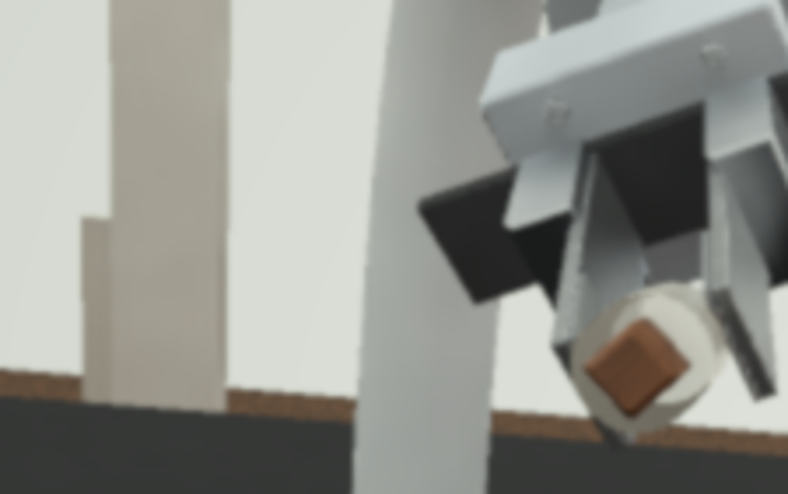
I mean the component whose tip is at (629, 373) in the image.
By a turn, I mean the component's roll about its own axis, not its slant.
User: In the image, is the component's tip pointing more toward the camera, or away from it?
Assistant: toward

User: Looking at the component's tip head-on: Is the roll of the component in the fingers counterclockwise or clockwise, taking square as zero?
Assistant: counterclockwise
